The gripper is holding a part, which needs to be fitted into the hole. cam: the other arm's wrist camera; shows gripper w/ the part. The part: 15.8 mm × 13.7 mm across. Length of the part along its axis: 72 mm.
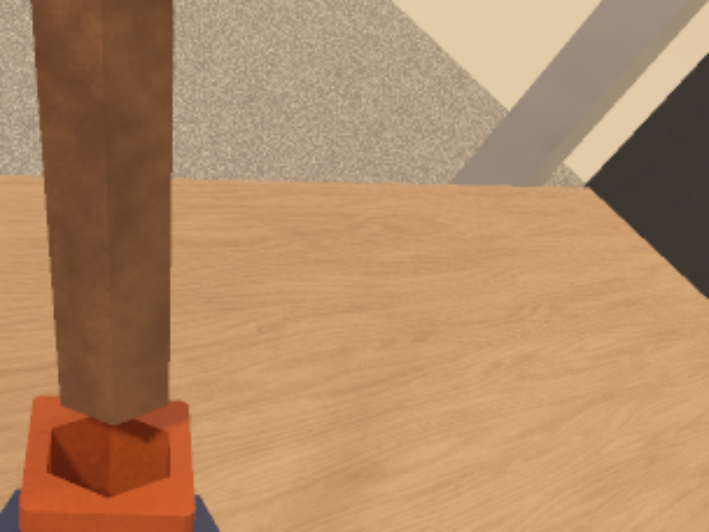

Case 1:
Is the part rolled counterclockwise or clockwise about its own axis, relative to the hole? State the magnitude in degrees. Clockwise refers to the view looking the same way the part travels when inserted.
0 degrees
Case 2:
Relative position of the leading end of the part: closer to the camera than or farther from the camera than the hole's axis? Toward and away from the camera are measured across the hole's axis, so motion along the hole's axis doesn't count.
Farther
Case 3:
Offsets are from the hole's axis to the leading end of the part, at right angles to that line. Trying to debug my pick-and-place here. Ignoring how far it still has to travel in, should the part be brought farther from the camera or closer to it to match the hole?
Closer
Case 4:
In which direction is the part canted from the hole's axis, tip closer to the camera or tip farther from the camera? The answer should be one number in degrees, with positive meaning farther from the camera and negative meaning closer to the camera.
3
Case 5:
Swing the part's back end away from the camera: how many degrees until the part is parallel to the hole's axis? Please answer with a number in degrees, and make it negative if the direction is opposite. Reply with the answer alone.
3
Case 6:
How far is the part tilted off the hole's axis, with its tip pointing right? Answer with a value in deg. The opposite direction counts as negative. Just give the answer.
3
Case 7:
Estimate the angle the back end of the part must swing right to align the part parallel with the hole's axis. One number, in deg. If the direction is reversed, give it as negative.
3
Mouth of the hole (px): (109, 451)
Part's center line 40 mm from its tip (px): (106, 92)
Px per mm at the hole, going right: 7.6
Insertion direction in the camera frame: [-0.05, 0.79, 0.62]
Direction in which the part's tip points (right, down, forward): [0.00, 0.76, 0.65]
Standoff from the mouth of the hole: 7 mm
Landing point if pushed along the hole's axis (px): (113, 436)
